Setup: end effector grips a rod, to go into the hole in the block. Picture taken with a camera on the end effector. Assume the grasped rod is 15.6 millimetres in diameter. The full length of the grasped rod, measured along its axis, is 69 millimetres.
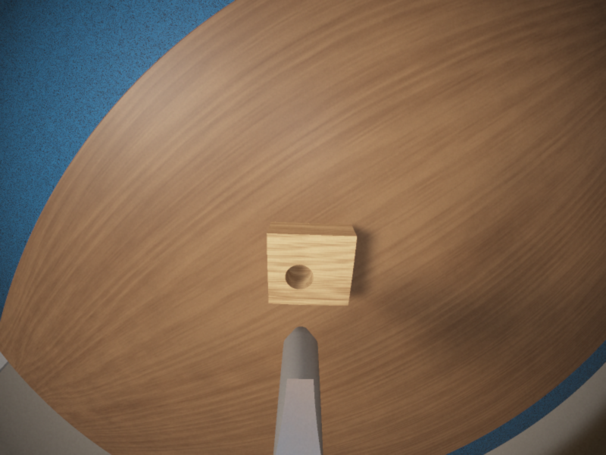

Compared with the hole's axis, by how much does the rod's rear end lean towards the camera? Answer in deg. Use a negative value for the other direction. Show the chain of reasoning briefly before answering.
If it were straight, the rod would be seen about 42° from end-on
It's seen about 42° from end-on
Its rear end leans 42 - 42 = 0°
Answer: 0
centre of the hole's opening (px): [299, 277]
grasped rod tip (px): [300, 331]
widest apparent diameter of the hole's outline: 28 px
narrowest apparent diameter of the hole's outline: 24 px
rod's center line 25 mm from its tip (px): [300, 370]
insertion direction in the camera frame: [0.01, -0.34, 0.94]
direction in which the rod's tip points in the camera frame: [0.01, -0.33, 0.94]
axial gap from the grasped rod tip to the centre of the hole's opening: 52.3 mm
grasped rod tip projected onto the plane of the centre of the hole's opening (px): [302, 277]
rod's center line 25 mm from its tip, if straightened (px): [299, 371]
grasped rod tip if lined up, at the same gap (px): [297, 331]
